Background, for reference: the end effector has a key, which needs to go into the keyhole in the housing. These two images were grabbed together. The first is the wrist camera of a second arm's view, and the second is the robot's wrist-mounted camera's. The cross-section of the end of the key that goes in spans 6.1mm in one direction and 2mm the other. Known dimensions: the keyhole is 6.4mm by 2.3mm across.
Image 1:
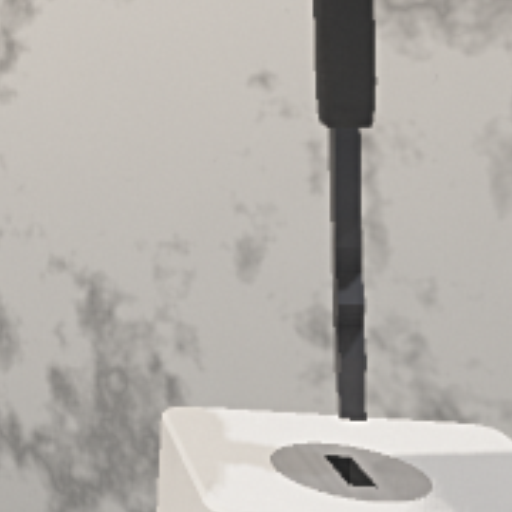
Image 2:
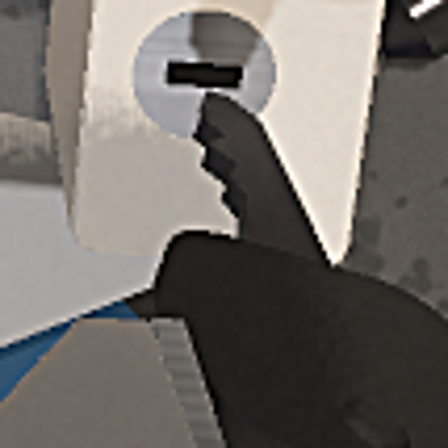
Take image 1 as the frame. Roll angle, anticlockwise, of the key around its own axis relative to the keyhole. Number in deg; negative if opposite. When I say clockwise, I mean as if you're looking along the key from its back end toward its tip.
-13
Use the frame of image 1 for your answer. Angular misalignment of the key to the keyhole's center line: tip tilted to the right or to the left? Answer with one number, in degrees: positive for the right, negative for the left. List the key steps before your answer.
Tip at [351, 417]
30 mm back along its center line: [341, 37]
If it were straight, that would be at [367, 37]
The difference has a component of 26.8 px to the left
At about 13.14 px/mm, that's 26.8 / 13.14 = 2.0 mm
Its back end leans asin(2.0 / 30) = 4° that way, so its tip points to the right
Answer: 4
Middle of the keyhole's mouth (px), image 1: [349, 471]
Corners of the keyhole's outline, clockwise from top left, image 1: [322, 455], [350, 457], [378, 487], [348, 486]
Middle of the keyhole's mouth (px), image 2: [203, 75]
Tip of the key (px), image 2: [213, 103]
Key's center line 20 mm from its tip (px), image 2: [278, 249]
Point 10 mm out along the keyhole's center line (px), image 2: [227, 144]
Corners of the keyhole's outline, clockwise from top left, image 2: [167, 59], [243, 65], [240, 90], [164, 84]
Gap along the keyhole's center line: 4.2 mm
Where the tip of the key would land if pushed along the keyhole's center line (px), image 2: [203, 75]
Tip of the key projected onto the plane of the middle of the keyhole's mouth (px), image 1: [349, 471]
